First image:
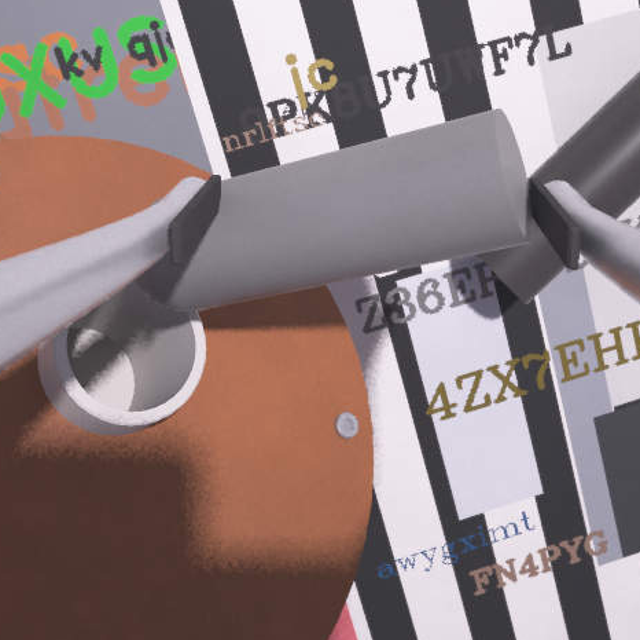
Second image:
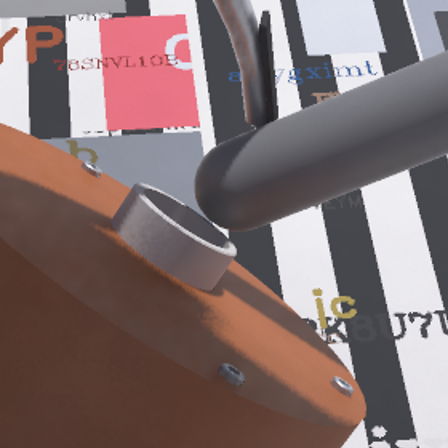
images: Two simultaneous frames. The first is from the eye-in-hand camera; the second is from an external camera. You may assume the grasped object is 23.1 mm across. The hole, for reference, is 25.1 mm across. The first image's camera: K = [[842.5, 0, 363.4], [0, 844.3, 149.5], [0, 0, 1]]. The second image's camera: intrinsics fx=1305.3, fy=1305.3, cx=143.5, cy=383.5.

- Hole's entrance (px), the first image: x=133, y=343
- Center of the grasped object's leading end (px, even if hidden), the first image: x=140, y=262
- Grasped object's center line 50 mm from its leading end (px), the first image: x=375, y=207
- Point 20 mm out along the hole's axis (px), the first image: x=173, y=314
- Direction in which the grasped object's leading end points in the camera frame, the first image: [-0.92, 0.24, 0.32]
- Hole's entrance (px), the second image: x=186, y=218
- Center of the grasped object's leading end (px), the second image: x=198, y=201
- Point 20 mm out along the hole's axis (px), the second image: x=233, y=148
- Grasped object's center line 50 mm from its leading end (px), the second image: x=388, y=126
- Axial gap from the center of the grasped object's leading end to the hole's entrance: 2.2 mm
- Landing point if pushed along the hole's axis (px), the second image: x=193, y=209
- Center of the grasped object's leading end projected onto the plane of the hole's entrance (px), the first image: x=136, y=265
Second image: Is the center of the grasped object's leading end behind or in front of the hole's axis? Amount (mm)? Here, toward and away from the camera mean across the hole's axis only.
Behind, 15.6 mm
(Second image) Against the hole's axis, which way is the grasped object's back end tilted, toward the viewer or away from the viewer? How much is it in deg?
Toward, 1.4 degrees
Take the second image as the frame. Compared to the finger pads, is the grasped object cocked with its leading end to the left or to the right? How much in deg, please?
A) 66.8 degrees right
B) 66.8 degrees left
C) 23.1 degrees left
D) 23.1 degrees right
B
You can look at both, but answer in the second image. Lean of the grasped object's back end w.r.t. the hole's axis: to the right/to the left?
Right
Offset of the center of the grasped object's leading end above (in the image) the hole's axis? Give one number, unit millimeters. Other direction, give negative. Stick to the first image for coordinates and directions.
15.5
